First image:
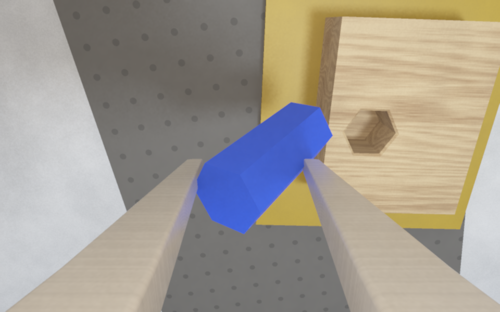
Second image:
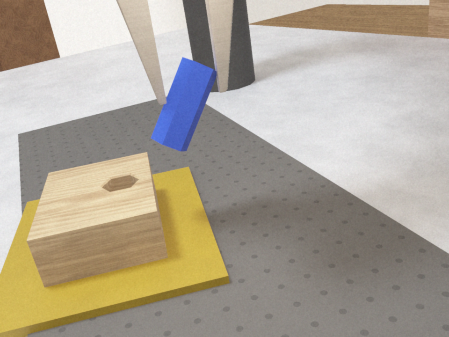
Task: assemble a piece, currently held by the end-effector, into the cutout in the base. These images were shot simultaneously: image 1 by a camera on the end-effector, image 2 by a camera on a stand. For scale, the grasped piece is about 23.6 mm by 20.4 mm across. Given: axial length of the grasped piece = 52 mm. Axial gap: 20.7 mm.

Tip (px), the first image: (304, 129)
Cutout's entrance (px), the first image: (370, 133)
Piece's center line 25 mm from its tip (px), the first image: (272, 157)
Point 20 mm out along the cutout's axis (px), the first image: (387, 148)
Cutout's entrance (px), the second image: (120, 182)
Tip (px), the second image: (168, 144)
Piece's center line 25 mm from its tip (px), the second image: (183, 106)
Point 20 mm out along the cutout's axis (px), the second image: (112, 153)
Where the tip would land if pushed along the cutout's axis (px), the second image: (175, 174)
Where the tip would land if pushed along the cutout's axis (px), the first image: (296, 115)
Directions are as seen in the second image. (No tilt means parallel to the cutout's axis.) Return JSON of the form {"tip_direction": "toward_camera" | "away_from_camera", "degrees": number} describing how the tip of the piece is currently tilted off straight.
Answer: {"tip_direction": "toward_camera", "degrees": 10}
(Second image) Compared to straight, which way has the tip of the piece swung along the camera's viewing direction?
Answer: Toward the camera
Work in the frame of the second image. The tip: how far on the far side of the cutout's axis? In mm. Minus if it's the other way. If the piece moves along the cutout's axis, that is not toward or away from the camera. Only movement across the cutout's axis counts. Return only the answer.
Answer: -9
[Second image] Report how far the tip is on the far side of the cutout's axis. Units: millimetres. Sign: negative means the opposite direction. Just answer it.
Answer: -9
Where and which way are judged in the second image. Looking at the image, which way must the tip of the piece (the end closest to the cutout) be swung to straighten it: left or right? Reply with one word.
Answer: right
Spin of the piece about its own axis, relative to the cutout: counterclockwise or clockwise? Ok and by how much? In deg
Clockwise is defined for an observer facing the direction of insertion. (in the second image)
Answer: 2° counterclockwise
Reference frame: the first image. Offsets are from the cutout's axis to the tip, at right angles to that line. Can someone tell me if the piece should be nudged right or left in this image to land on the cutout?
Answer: It should be nudged right.
